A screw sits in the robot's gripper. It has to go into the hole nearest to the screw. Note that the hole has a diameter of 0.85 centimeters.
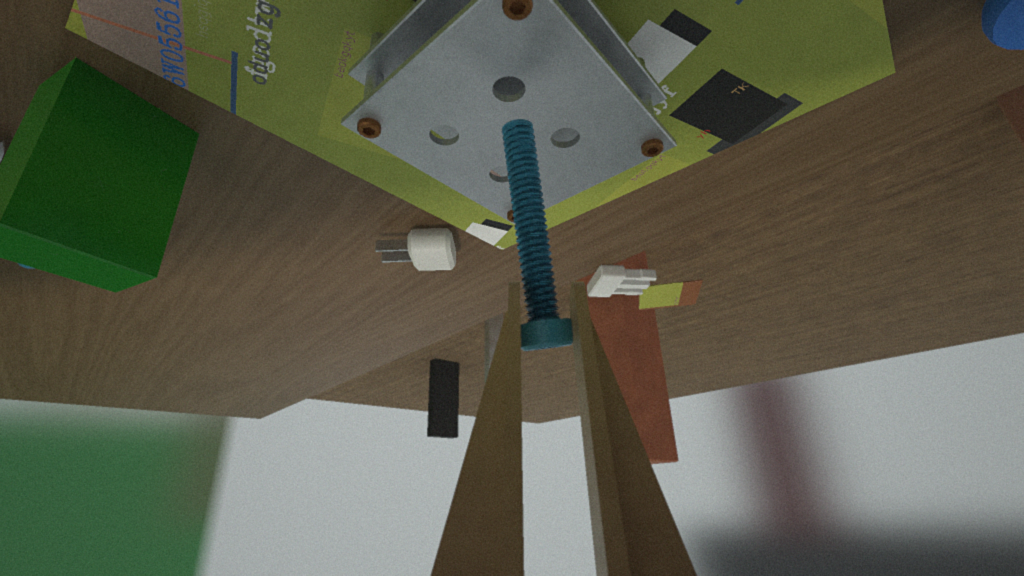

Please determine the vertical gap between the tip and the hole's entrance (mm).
12.4

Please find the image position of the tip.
(517, 126)

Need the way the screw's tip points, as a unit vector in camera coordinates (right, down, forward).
[-0.12, -0.98, 0.16]

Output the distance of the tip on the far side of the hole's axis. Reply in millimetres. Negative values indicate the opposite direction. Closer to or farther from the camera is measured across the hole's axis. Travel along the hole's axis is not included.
-0.2

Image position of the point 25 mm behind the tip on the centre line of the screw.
(530, 225)

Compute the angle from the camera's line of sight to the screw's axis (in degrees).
62

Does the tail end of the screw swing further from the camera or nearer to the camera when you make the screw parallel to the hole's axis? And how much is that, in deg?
14° nearer

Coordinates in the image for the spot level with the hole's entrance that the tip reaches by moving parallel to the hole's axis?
(515, 88)

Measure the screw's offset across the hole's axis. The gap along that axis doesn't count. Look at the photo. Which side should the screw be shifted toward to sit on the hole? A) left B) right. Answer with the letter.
A

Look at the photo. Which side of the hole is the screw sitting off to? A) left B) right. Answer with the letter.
B

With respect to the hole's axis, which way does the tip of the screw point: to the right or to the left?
Left

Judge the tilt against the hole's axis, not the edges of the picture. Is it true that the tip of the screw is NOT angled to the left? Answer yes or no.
no

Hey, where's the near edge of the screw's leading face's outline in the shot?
(517, 118)

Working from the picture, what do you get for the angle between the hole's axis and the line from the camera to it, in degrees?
44

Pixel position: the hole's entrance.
(508, 89)

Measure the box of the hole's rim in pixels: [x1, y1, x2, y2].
[492, 76, 525, 102]

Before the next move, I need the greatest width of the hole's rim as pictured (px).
33

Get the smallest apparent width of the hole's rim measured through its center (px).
26
